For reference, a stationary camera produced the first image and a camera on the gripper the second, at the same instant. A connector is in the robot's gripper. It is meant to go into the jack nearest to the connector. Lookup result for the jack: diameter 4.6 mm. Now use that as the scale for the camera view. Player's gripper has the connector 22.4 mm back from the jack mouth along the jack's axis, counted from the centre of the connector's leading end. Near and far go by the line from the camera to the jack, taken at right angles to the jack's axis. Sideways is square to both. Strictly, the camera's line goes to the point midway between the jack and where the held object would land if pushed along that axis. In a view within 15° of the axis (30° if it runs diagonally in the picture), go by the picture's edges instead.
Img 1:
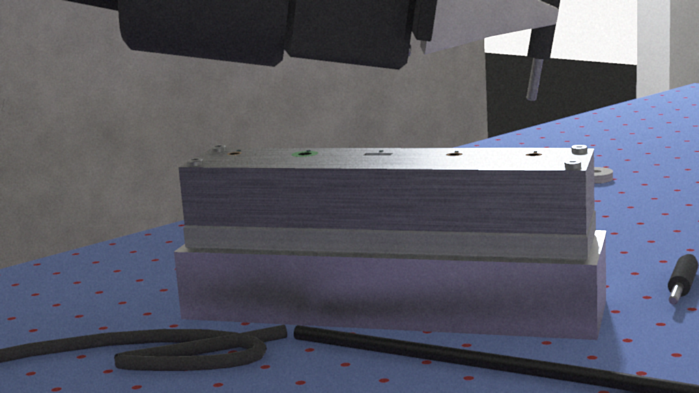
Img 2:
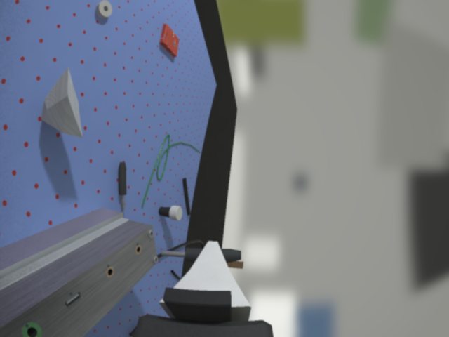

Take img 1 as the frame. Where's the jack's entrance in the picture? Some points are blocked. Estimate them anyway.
(533, 154)

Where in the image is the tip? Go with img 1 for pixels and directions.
(531, 99)

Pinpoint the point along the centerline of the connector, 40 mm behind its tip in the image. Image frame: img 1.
(547, 3)

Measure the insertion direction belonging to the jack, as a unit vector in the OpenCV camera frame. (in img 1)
[0.06, 0.96, 0.26]

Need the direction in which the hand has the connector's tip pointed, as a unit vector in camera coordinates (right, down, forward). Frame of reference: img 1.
[-0.12, 0.95, 0.29]

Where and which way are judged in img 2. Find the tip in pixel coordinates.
(161, 252)

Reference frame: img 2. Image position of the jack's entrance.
(138, 249)

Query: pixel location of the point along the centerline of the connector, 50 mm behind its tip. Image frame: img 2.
(234, 255)

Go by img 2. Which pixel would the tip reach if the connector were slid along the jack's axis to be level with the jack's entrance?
(136, 246)

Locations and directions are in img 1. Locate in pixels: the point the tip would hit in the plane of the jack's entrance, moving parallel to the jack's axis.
(532, 152)

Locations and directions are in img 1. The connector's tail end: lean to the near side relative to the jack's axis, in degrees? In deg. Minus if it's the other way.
0.4

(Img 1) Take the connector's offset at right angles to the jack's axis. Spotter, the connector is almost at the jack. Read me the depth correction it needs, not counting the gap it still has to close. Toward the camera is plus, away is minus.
+3.6 mm

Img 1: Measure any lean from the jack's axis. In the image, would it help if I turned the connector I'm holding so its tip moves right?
Yes

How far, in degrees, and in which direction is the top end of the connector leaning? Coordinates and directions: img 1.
10.9° to the right
